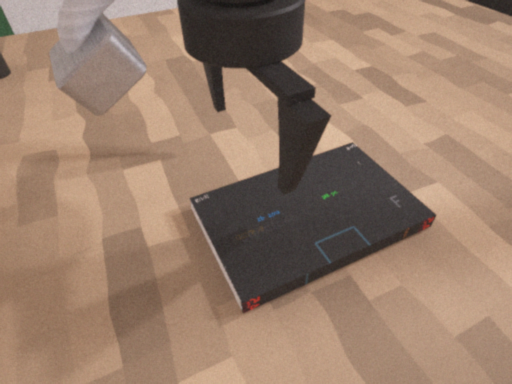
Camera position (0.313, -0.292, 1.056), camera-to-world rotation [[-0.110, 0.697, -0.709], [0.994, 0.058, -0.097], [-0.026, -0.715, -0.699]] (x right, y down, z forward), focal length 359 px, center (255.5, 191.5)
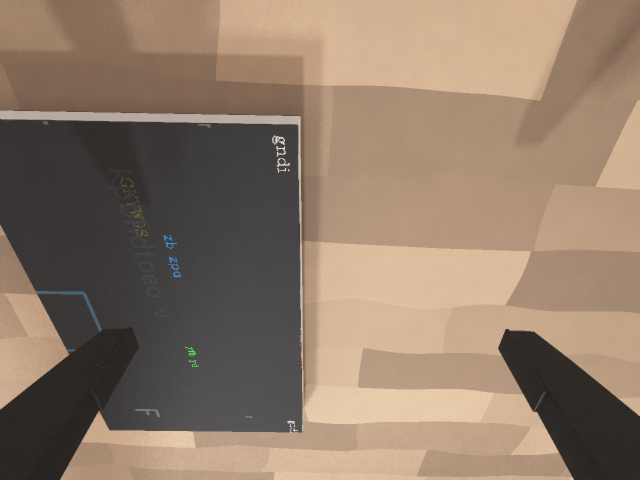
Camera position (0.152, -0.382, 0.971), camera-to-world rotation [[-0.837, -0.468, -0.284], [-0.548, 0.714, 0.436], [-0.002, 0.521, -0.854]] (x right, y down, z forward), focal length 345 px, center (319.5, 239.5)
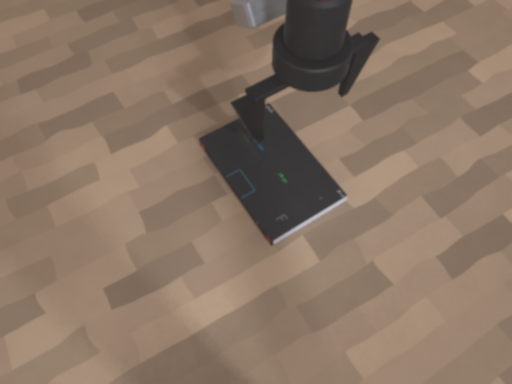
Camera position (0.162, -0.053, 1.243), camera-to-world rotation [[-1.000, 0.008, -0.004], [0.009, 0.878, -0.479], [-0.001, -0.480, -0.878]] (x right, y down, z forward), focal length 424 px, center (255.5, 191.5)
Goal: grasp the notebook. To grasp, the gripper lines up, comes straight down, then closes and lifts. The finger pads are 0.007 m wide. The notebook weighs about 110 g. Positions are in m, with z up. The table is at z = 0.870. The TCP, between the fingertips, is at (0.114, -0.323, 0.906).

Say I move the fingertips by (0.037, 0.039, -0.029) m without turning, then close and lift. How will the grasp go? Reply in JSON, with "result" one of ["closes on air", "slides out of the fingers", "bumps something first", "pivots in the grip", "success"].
{"result": "success"}

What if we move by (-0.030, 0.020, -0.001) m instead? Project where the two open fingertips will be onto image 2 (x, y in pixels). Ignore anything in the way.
(210, 410) and (515, 411)

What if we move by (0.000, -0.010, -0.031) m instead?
(187, 248) and (482, 250)
